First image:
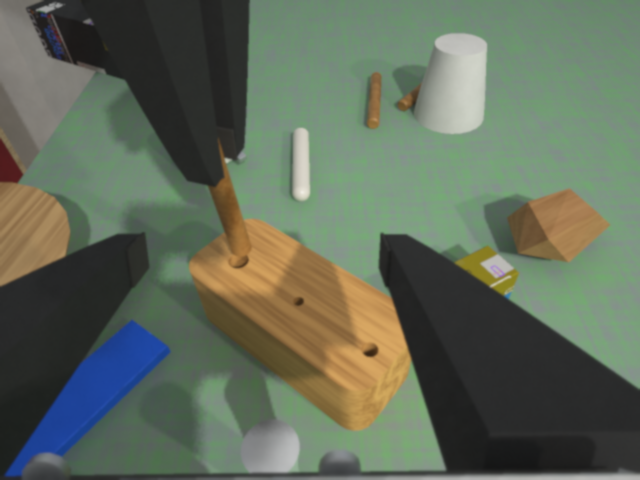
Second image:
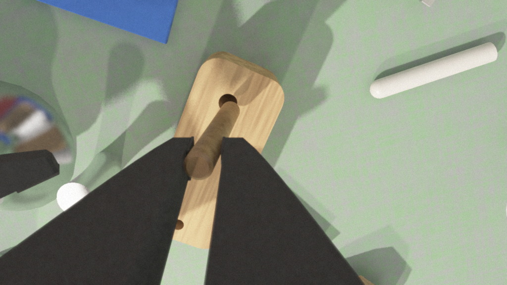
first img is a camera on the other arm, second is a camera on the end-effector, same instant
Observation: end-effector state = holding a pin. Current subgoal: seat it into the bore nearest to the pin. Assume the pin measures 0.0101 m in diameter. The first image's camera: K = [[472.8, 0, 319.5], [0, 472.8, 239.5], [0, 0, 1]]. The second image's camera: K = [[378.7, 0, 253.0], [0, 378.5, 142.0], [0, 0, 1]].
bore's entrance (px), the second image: (227, 103)
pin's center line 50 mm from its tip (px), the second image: (213, 139)
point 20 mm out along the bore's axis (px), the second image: (226, 112)
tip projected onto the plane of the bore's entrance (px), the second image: (231, 107)
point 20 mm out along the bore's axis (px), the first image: (231, 232)
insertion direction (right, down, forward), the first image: [0.04, 0.69, 0.72]
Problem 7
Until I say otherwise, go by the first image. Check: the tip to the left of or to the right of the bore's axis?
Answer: right
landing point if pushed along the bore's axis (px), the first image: (244, 259)
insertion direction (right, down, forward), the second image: [-0.03, -0.32, 0.95]
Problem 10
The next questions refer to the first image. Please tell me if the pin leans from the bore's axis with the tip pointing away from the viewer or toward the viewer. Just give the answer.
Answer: away
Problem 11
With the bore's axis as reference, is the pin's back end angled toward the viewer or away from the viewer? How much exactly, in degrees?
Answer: toward, 5 degrees
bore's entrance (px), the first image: (238, 260)
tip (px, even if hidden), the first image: (242, 250)
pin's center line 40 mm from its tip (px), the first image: (223, 193)
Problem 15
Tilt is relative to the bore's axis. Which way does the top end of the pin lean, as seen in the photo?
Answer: Left
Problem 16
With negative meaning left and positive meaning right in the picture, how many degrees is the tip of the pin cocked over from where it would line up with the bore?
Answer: 4°
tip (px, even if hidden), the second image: (230, 110)
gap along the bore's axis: 7 mm
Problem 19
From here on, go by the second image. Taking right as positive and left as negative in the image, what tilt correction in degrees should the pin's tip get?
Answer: -6°
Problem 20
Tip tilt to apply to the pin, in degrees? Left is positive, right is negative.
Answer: +6°
